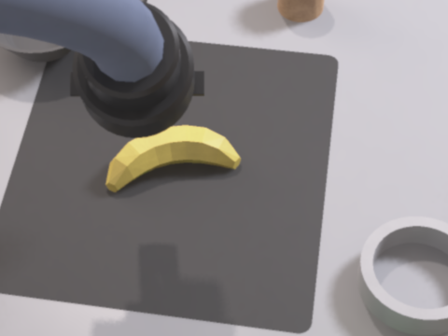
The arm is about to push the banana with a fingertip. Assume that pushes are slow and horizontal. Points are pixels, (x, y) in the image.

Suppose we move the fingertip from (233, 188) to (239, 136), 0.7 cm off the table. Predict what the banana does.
It slides, and turns counterclockwise by about 30° (seen from above).
